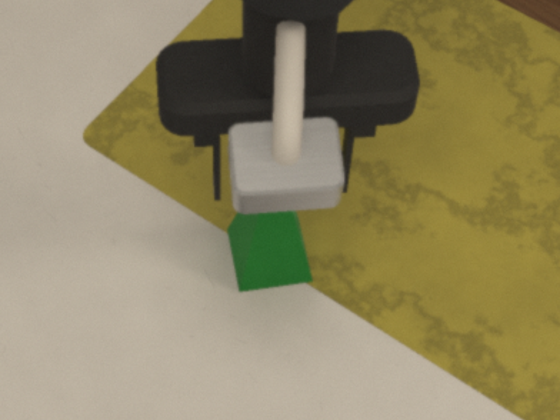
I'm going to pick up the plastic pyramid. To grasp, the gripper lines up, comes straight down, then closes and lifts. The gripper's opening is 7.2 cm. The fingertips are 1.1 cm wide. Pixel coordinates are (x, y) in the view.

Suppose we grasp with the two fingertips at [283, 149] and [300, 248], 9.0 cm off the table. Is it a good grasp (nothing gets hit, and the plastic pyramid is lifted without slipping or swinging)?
Yes
